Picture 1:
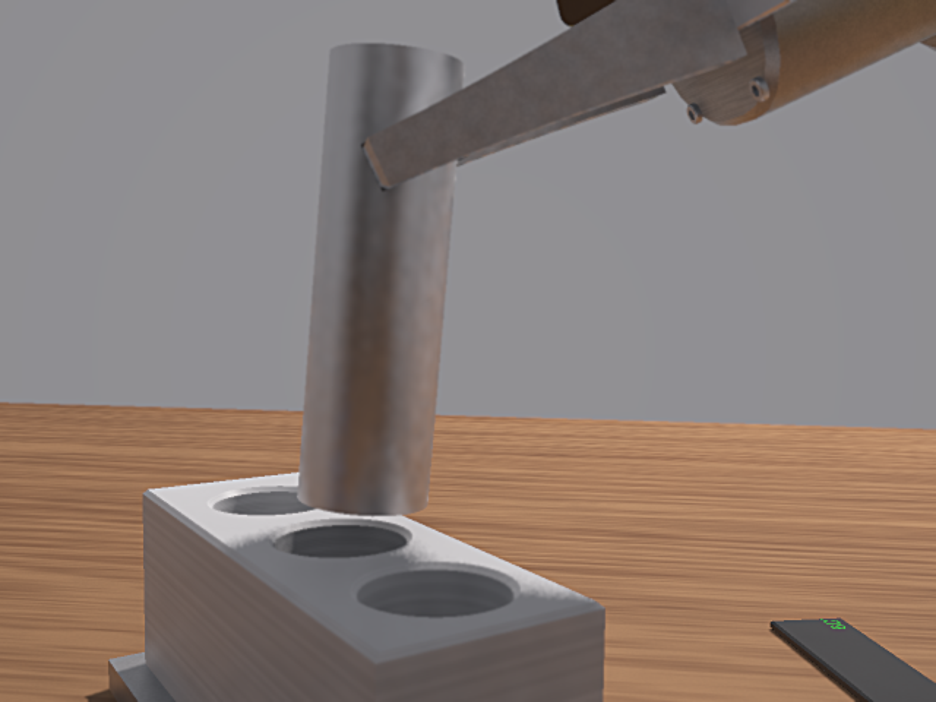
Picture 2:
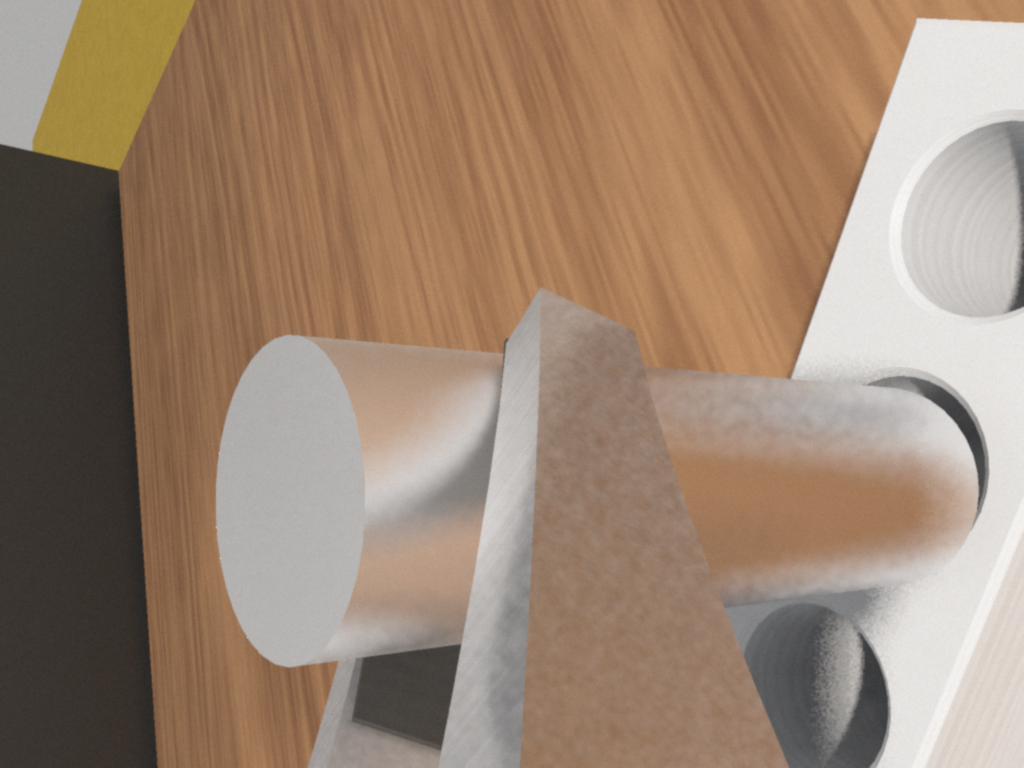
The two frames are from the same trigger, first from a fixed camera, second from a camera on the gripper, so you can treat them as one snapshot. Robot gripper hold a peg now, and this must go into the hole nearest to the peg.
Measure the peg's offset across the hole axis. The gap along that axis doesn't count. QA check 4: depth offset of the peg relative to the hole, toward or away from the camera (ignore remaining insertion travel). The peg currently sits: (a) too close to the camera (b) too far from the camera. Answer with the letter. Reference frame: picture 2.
a

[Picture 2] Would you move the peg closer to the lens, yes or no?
No

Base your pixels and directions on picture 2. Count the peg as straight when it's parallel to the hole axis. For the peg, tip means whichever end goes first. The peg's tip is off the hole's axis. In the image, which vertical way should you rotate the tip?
Down

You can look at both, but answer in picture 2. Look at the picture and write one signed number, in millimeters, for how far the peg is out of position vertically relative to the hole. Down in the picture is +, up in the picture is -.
+2.6 mm

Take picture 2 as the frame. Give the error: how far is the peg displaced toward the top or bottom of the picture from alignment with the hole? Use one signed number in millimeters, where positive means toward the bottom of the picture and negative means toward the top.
+2.6 mm

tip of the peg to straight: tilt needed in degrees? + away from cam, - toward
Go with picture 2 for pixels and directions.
-3°

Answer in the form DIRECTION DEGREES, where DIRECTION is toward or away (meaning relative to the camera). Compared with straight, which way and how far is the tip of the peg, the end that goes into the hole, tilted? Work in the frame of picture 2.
away 3
